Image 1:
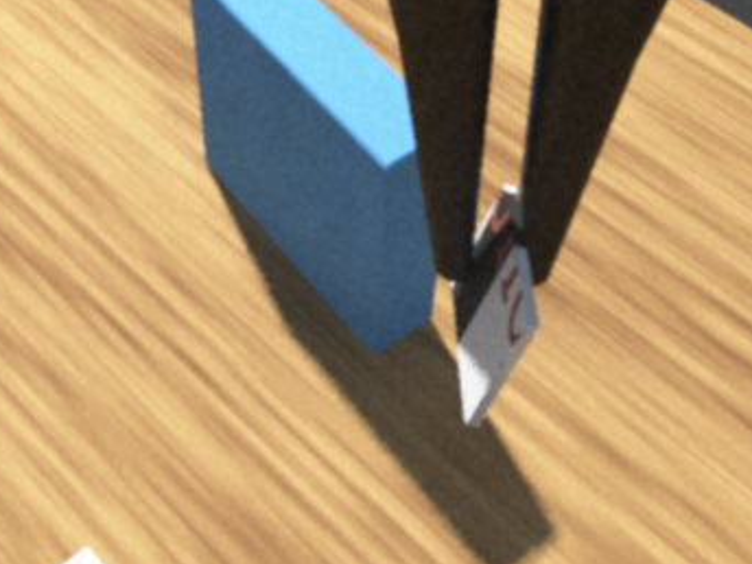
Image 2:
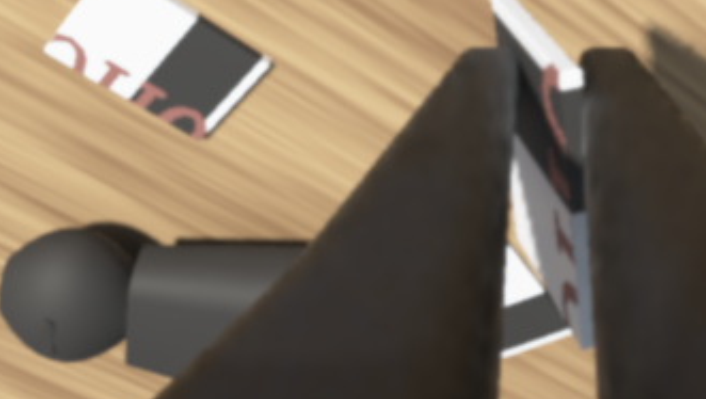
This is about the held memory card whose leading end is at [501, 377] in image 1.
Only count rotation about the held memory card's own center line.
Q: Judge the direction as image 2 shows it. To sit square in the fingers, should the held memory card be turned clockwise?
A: Yes
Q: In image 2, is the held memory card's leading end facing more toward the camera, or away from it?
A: Away
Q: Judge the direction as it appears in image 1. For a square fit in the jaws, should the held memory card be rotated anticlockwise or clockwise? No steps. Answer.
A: Anticlockwise
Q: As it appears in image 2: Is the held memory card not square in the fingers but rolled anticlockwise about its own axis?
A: Yes
